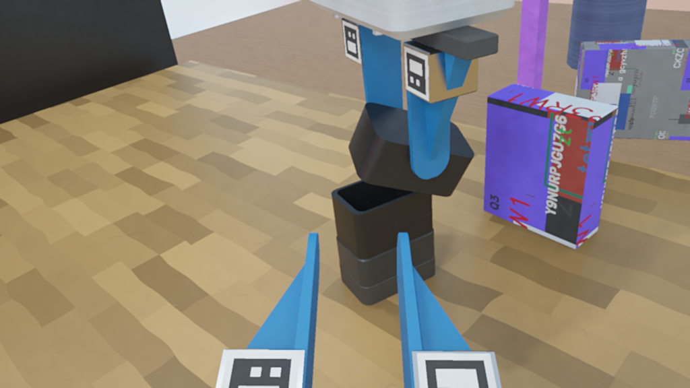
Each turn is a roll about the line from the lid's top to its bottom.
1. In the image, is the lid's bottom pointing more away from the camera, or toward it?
Away

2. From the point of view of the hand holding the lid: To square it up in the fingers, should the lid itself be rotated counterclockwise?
Yes
